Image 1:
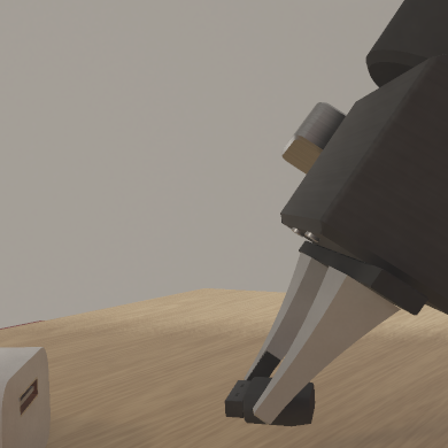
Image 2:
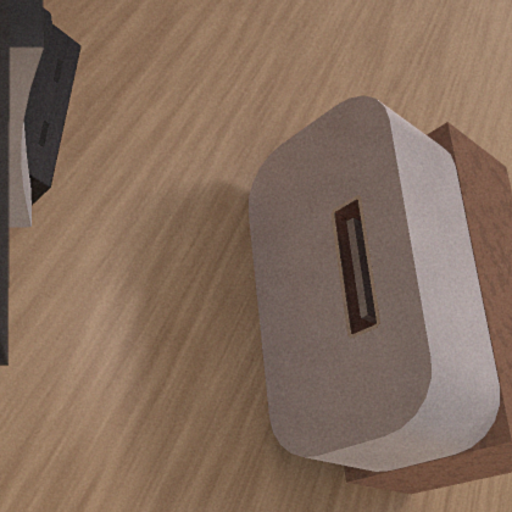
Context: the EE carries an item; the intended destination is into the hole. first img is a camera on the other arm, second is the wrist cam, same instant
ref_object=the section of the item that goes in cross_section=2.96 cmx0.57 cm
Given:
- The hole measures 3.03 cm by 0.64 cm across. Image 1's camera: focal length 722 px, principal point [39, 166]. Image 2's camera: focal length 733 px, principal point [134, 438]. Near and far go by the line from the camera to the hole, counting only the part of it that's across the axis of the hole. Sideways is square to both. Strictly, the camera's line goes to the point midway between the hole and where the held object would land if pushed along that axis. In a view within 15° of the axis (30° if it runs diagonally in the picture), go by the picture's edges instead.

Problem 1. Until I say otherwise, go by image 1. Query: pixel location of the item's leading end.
[231, 397]

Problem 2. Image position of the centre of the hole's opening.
[29, 395]

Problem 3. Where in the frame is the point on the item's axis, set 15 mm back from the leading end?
[274, 400]

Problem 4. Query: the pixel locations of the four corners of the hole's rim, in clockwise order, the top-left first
[37, 378], [37, 394], [20, 415], [19, 398]

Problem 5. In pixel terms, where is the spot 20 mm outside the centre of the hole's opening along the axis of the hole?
[80, 396]

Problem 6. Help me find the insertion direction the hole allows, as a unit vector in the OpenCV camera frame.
[-0.98, 0.05, 0.20]

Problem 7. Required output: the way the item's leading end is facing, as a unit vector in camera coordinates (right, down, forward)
[-0.91, 0.06, 0.40]

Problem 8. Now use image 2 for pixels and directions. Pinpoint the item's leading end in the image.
[57, 123]

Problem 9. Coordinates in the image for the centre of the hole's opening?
[354, 265]

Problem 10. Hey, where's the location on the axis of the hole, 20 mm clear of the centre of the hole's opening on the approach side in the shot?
[294, 237]

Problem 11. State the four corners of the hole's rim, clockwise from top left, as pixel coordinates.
[334, 212], [358, 198], [377, 324], [351, 335]

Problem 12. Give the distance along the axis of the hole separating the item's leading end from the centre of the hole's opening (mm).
76.4

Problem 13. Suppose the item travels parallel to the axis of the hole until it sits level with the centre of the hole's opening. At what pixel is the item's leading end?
[355, 266]

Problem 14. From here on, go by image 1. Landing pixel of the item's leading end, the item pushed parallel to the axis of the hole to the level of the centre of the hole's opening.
[29, 395]

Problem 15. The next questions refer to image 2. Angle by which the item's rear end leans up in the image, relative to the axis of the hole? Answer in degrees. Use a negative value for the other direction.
+9

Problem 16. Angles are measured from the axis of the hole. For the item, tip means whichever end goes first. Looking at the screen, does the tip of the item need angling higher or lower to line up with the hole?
Higher

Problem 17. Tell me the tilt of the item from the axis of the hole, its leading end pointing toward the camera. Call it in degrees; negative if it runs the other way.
+9

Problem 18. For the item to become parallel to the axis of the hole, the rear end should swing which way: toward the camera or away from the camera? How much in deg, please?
9° toward

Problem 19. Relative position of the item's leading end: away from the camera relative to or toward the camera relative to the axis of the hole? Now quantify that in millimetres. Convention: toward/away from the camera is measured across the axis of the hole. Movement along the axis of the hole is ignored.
0.3 mm toward
